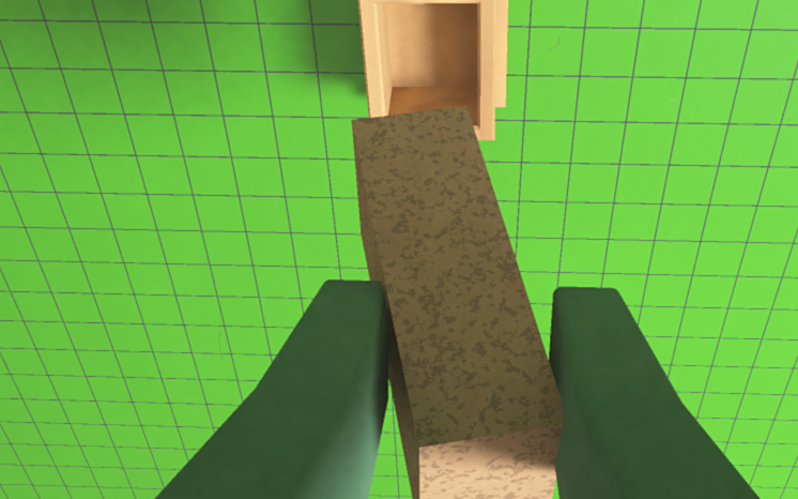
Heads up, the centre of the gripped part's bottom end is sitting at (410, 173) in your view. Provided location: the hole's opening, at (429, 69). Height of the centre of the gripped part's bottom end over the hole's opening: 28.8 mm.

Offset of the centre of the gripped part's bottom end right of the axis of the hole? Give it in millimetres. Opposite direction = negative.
-1.2
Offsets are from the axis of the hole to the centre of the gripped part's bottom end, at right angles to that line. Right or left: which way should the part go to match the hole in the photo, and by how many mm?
Right, 1.2 mm
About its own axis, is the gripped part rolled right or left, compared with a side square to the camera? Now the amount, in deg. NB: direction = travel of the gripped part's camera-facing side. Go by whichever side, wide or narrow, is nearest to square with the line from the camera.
Right, 9 deg
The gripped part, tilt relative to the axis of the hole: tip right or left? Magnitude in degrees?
Left, 14 deg
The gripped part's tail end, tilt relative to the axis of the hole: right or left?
Right
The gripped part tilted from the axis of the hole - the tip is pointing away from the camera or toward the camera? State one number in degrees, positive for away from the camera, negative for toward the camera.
-6
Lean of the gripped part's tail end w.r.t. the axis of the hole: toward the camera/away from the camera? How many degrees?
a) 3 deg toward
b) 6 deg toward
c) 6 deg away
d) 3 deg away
c
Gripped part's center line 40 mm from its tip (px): (470, 411)
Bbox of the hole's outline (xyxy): [376, 4, 477, 127]
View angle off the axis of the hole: 30 deg
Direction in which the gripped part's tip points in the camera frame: [-0.19, -0.78, 0.60]
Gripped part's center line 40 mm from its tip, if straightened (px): (387, 388)
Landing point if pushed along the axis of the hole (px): (422, 67)
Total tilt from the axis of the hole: 16 deg
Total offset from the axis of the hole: 1.2 mm
